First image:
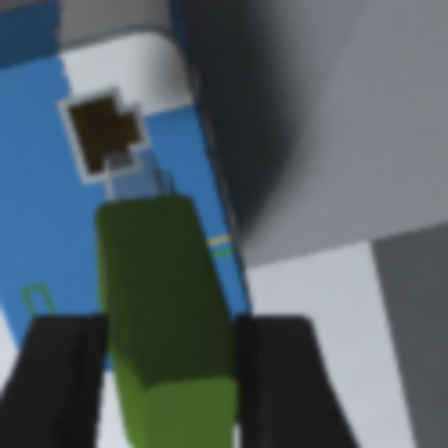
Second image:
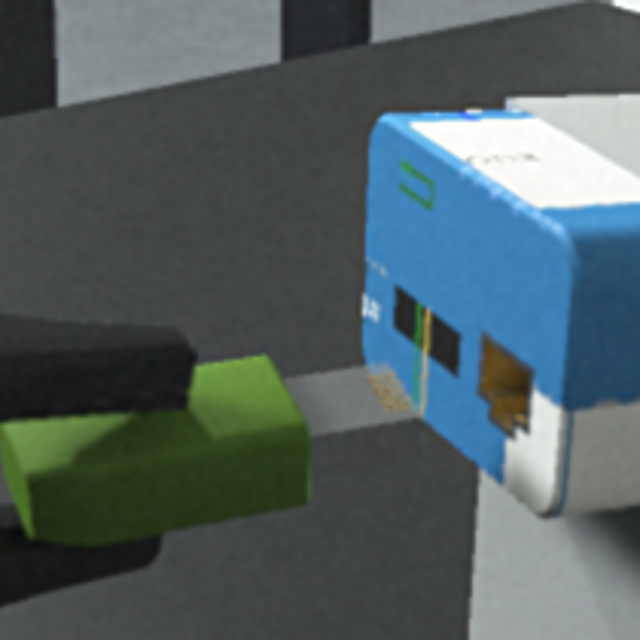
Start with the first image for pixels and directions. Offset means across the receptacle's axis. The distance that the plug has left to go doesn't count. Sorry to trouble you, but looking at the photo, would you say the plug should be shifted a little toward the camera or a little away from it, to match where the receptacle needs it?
toward
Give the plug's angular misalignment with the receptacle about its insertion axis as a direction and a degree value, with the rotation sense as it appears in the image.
clockwise 13 deg
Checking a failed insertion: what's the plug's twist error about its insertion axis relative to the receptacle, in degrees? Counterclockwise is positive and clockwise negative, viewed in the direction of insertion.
-13°
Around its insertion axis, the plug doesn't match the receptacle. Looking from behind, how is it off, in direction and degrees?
Clockwise by 13°
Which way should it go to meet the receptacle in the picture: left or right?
Left
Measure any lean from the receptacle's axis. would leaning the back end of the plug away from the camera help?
no
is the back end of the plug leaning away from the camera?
yes
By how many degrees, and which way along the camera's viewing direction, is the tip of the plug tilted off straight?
3° toward the camera
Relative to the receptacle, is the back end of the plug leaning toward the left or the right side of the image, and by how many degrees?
Toward the right side, 6 degrees
